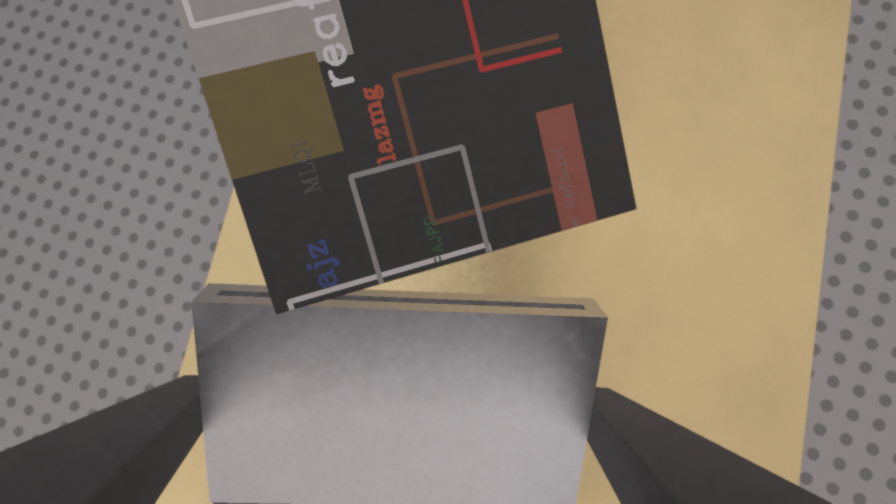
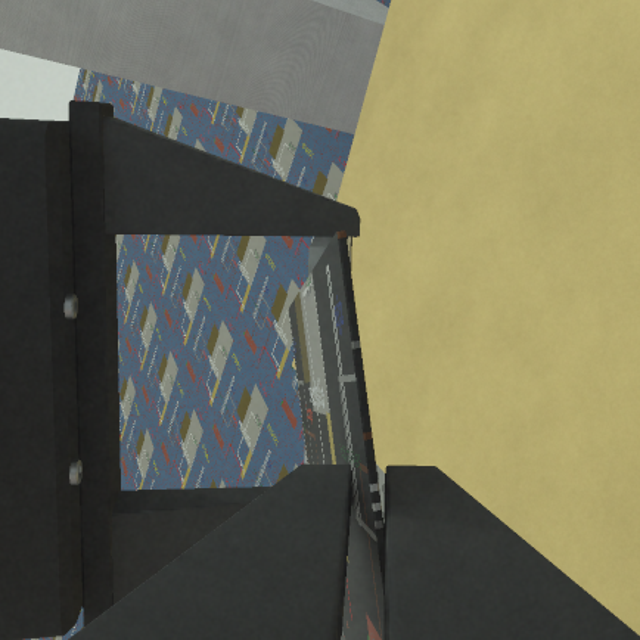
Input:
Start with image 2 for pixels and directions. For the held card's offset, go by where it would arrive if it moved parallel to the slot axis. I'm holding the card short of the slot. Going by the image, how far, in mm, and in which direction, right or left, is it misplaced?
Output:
0.9 mm, left
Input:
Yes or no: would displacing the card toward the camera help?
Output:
Yes
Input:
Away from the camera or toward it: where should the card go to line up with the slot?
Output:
Toward it
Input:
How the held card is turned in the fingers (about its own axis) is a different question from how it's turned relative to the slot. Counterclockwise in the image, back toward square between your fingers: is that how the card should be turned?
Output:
No
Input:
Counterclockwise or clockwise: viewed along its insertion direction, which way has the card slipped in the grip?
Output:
It has slipped counterclockwise in the grip.
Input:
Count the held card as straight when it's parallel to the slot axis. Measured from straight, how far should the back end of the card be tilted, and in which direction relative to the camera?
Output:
19°, away from the camera
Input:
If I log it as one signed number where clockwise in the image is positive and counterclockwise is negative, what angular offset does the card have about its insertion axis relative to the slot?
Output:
-8°
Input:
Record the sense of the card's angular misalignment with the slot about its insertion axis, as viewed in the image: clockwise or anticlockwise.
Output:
anticlockwise
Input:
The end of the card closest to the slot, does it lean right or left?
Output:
It leans left.
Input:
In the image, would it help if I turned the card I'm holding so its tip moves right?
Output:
Yes
